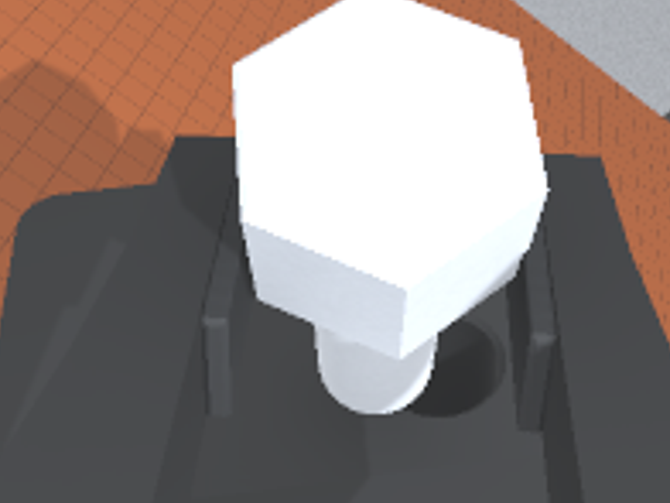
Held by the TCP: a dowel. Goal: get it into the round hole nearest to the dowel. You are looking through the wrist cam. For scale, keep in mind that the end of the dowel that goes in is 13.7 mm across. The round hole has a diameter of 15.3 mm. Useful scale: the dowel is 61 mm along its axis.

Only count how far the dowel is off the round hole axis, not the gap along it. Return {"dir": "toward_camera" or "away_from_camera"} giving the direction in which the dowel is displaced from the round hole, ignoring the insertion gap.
{"dir": "toward_camera"}
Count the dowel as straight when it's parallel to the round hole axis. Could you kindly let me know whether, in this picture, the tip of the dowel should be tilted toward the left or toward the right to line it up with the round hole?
The tip should be tilted toward the right.
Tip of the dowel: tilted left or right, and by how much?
Left by 3°
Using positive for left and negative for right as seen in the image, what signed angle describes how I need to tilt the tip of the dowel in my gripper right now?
-3°
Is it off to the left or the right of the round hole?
left
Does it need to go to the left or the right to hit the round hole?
right
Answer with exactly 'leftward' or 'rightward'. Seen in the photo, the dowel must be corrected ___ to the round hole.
rightward
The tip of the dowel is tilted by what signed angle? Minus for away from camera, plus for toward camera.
-20°
